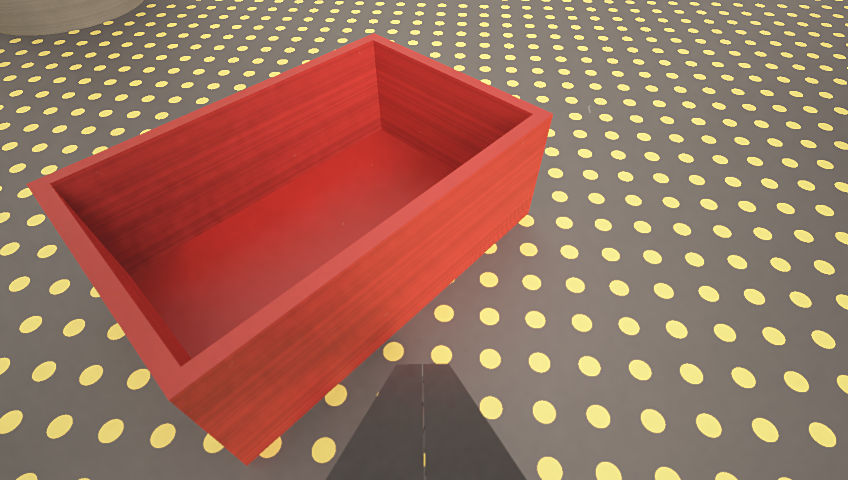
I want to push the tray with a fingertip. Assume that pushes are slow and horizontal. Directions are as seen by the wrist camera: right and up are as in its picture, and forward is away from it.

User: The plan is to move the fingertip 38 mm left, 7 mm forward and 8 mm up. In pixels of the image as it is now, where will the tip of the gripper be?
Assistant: (268, 334)

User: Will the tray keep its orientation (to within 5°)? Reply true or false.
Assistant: false
